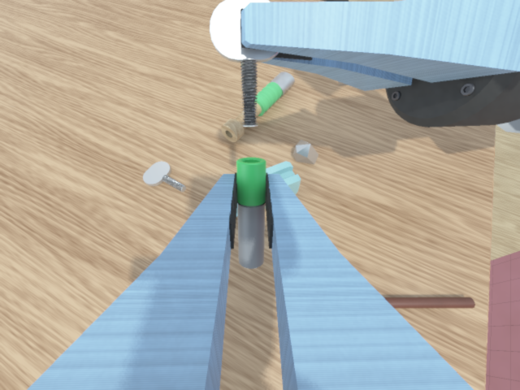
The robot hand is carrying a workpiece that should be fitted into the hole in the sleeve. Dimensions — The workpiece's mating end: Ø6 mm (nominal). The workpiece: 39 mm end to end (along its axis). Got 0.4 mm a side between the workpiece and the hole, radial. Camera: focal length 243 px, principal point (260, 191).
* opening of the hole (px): (251, 160)
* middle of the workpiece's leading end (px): (250, 126)
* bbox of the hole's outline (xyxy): [242, 158, 260, 162]
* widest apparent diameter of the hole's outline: 18 px
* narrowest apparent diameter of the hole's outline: 4 px
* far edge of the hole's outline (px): (251, 158)
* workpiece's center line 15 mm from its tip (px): (249, 81)
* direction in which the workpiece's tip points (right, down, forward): [0.01, 0.95, 0.30]
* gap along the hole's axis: 12.1 mm
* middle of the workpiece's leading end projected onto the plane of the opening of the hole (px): (250, 158)

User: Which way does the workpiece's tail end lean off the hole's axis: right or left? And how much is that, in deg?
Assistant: 1° left

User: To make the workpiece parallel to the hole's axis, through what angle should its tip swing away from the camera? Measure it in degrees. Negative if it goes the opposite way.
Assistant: 3
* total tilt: 4°
